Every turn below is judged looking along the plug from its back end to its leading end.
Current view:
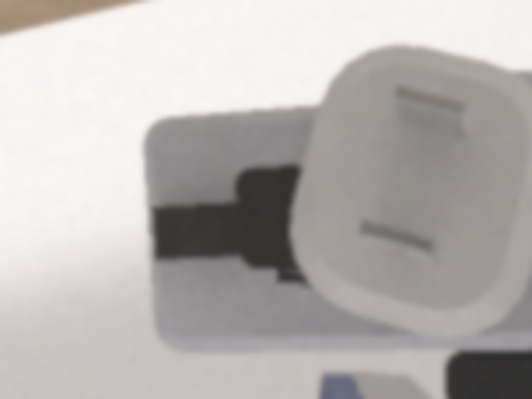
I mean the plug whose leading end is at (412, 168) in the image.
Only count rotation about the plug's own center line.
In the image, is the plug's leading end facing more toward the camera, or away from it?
toward
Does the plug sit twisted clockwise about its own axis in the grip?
no
